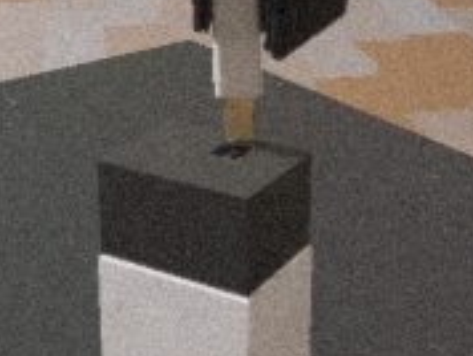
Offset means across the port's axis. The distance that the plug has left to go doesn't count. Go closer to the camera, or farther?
Closer.

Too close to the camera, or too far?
Too far.

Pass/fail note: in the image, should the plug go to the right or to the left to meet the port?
To the left

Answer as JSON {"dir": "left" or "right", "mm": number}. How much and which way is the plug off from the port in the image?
{"dir": "right", "mm": 2.4}

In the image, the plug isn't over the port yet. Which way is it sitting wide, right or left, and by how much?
Right, 2.4 mm
